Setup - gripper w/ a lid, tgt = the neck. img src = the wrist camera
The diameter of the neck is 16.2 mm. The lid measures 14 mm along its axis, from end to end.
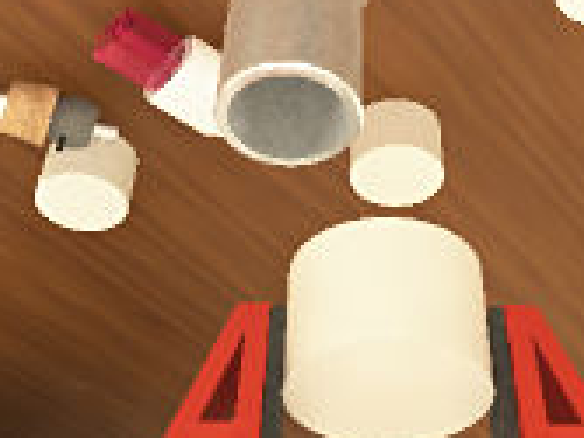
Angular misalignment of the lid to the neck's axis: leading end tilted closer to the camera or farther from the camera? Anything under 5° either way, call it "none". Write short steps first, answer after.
Leading end at [385, 275]
10 mm back along its center line: [387, 357]
If it were straight, that would be at [387, 357]
The difference has a component of 0.0 px farther from the camera
At about 5.15 px/mm, that's 0.0 / 5.15 = 0.0 mm
Its rear end leans asin(0.0 / 10) = 0° that way
=> none

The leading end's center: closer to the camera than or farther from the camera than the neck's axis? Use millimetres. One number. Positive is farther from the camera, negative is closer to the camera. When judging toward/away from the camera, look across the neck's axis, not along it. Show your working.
Leading end at [385, 275], neck at [288, 118]
Gap along the axis ≈ 10.2 mm
Pushed straight on, it lands at [383, 201]
Its miss has a component of 81.1 px farther from the camera
Scale that way ≈ 5.83 px/mm
Offset = 81.1 / 5.83 = 13.9 mm
=> +13.9
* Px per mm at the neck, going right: 9.2
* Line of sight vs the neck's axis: 47°
